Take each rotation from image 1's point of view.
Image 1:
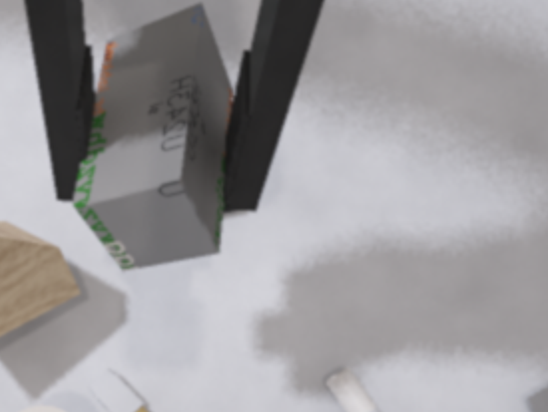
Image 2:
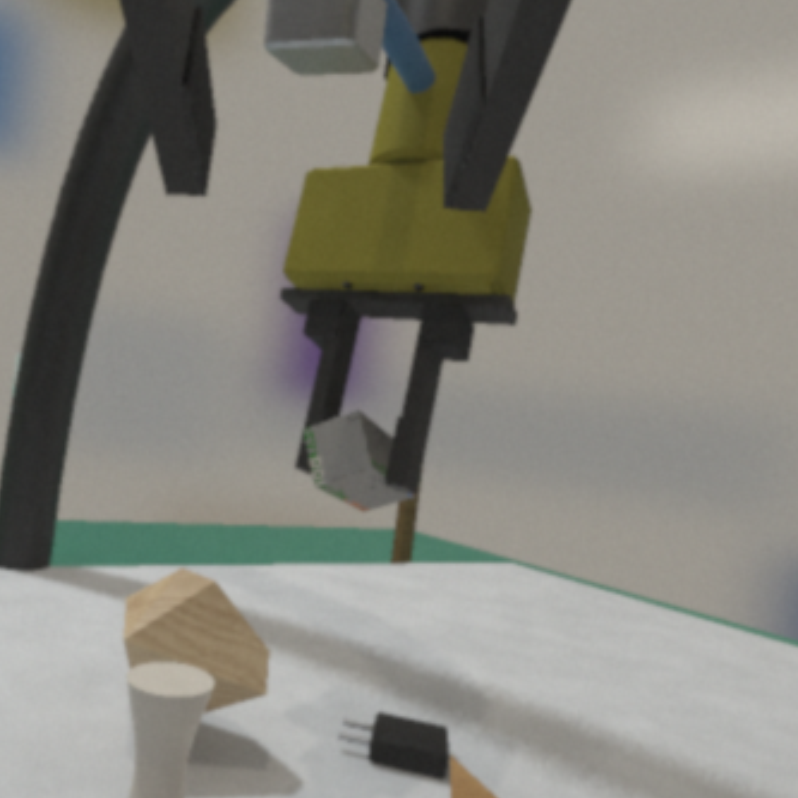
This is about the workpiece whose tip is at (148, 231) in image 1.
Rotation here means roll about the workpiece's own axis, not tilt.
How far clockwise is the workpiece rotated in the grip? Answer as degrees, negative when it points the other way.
-26

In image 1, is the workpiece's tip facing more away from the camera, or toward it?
Toward
